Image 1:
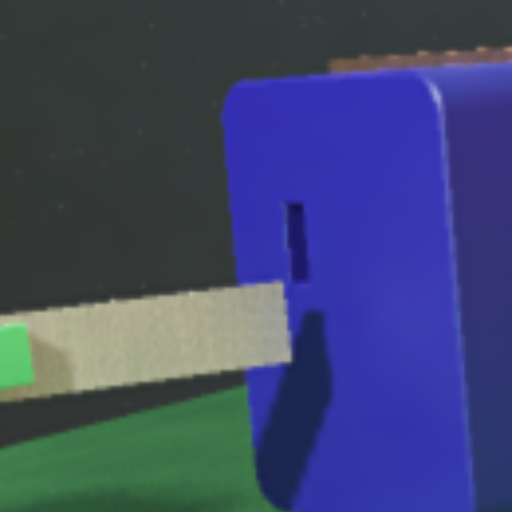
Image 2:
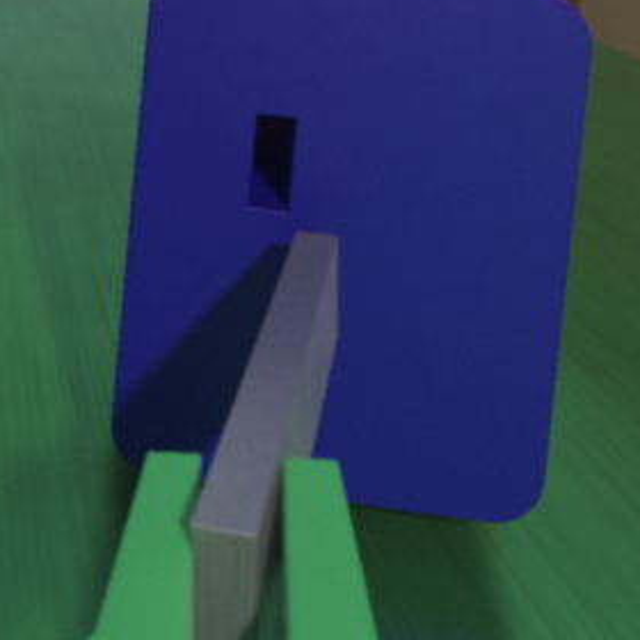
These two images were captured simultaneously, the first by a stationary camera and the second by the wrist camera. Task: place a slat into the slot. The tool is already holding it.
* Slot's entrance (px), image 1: (296, 243)
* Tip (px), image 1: (281, 321)
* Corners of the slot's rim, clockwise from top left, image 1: (283, 203), (302, 203), (309, 283), (290, 282)
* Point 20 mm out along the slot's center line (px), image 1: (216, 254)
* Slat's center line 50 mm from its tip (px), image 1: (48, 352)
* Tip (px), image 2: (317, 282)
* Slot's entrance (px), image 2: (272, 163)
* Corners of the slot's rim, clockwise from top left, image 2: (256, 114), (296, 119), (287, 212), (247, 208)
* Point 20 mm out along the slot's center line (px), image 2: (272, 209)
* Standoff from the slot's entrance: 11 mm
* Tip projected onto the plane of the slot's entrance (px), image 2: (314, 251)
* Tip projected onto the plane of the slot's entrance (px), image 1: (326, 314)

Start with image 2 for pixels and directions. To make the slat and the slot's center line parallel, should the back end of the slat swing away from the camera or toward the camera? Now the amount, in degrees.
Away, 2°

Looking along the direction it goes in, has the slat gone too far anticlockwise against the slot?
Yes

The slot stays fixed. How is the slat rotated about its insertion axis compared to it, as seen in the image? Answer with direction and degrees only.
counterclockwise 5 degrees

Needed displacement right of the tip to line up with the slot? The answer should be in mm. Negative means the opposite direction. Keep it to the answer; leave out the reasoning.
-6

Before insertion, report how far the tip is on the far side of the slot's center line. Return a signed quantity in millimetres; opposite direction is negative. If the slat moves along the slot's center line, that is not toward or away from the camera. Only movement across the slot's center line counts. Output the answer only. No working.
16

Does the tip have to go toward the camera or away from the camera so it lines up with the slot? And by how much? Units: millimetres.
Toward, 16 mm

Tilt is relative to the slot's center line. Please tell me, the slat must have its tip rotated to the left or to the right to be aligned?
To the left.

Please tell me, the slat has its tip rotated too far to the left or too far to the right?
Too far to the right.
